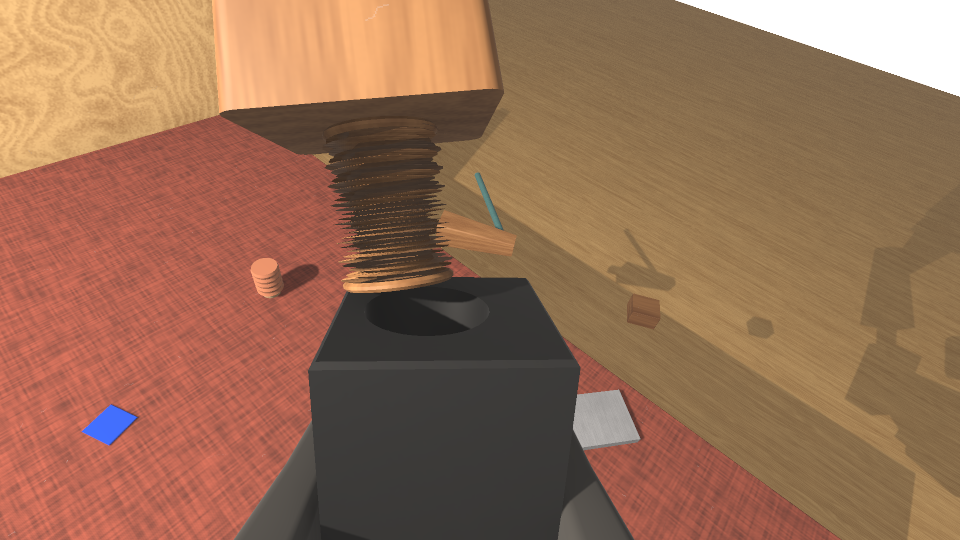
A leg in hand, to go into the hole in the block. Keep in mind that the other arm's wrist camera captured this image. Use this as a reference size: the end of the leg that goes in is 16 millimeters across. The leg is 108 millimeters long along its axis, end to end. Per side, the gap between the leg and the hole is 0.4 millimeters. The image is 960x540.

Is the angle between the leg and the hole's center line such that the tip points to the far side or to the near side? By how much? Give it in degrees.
near side, 13°
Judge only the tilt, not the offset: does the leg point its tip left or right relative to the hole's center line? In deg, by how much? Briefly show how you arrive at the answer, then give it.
Tip at (400, 283)
30 mm back along its center line: (372, 63)
If it were straight, that would be at (398, 50)
The difference has a component of 29.2 px left
At about 8.01 px/mm, that's 29.2 / 8.01 = 3.6 mm
Its back end leans asin(3.6 / 30) = 7° that way, so its tip points right
=> right, 7°
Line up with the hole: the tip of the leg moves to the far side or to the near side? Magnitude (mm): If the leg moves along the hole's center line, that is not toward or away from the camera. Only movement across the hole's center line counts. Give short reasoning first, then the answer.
Tip at (400, 283), hole at (427, 308)
Gap along the axis ≈ 2.1 mm
Pushed straight in, it lands at (400, 297)
Its miss has a component of 11.1 px to the far side
Scale that way ≈ 2.73 px/mm
Offset = 11.1 / 2.73 = 4.1 mm
=> near side, 4.1 mm
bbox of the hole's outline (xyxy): [364, 287, 489, 335]
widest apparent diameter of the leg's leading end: 104 px
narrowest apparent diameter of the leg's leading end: 12 px
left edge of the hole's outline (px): (364, 308)
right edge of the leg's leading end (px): (450, 277)
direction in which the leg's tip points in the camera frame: [0.10, 0.99, 0.11]
